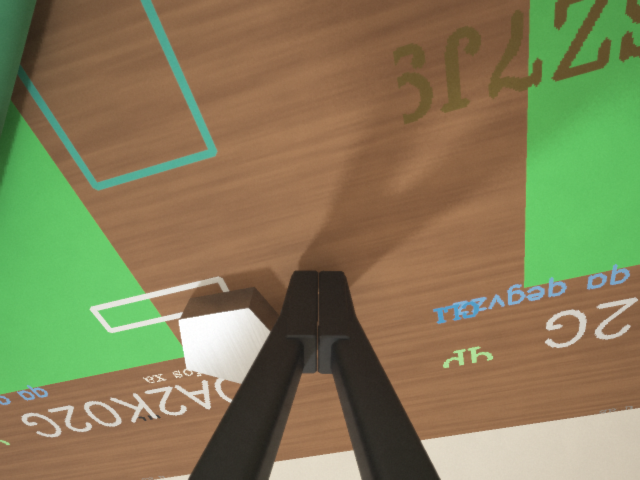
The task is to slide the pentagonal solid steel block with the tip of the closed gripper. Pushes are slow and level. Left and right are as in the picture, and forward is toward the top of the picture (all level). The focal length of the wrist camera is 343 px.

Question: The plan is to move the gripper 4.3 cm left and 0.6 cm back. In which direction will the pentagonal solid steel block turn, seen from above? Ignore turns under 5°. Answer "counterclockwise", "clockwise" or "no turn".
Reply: counterclockwise
